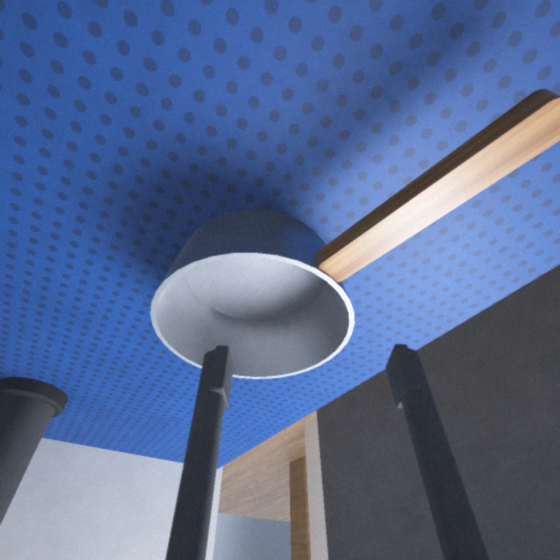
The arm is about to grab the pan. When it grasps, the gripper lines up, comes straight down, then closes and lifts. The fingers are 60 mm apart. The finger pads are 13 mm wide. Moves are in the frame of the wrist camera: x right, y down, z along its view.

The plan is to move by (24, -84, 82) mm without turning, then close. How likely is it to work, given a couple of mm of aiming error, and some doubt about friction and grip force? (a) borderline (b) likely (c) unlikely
c

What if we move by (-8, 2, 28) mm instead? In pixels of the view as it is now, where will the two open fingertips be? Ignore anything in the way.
(223, 346) and (351, 345)

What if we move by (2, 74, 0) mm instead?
(236, 549) and (394, 549)
